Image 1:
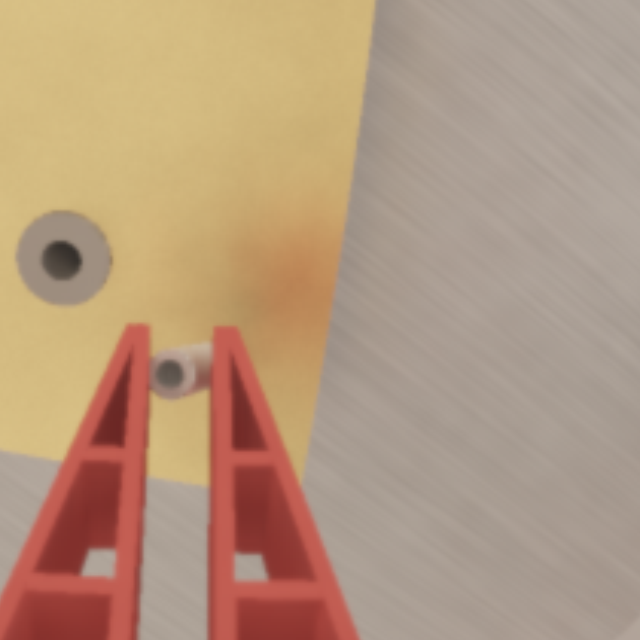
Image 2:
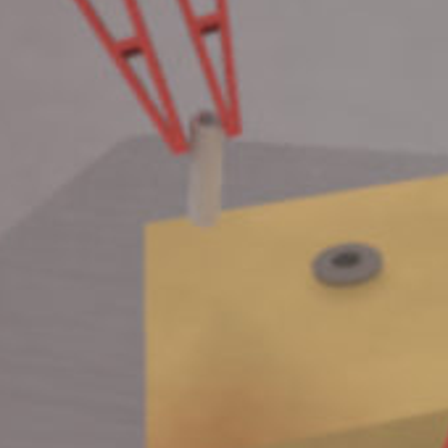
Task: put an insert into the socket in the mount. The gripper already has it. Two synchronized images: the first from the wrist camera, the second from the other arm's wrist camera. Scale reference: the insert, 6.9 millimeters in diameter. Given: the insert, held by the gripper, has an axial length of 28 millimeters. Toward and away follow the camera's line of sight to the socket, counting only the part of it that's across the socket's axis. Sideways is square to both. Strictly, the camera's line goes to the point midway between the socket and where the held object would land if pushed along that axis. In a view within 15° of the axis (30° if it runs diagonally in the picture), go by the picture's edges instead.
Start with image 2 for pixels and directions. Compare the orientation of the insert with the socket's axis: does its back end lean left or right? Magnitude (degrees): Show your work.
Leading end at x=204, y=217
20 mm back along its center line: x=206, y=150
If it were straight, that would be at x=187, y=138
The difference has a component of 17.5 px right
At about 4.65 px/mm, that's 17.5 / 4.65 = 3.8 mm
Its back end leans asin(3.8 / 20) = 11° that way, so its leading end points left
So: right, 11°
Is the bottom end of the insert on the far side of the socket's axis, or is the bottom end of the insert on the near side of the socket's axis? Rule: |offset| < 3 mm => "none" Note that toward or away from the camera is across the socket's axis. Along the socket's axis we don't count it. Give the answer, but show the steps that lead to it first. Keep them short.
Image 2: leading end at x=204, y=217, socket at x=346, y=259
Image 1: leading end at x=223, y=362, socket at x=61, y=260
Let g be the gap along the axis, d the offset away from image 2's camera, and s the offset to the right in image 2
s ≈ -30.8 mm
In image 2 it looks 14.0 mm out along the axis: 0.86 g + 0.5 d + 0.03 s = 14.0
In image 1 it looks 29.6 mm across the axis (down is positive): 0.61 d - 0.79 s = 29.6
Solving: g = 12.3 mm, d = 8.6 mm
So: far side
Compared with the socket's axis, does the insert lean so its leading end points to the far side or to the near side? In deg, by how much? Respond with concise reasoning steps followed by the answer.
If it were straight, the insert would be seen about 63° from end-on
It's seen about 48° from end-on
Its back end leans 63 - 48 = 15° to the near side, so its leading end points to the far side
So: far side, 15°
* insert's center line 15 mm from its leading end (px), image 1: x=197, y=368
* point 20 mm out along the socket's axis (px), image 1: x=28, y=293
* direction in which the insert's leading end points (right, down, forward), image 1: [0.32, 0.03, 0.95]
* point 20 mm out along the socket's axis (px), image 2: x=336, y=184
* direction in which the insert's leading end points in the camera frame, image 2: [-0.20, 0.69, 0.69]
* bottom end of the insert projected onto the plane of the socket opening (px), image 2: x=213, y=263
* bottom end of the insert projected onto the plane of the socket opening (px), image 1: x=230, y=336
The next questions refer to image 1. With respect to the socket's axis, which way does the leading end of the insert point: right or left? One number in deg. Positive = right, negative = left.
+16
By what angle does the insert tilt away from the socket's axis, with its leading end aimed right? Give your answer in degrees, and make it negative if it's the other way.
+16
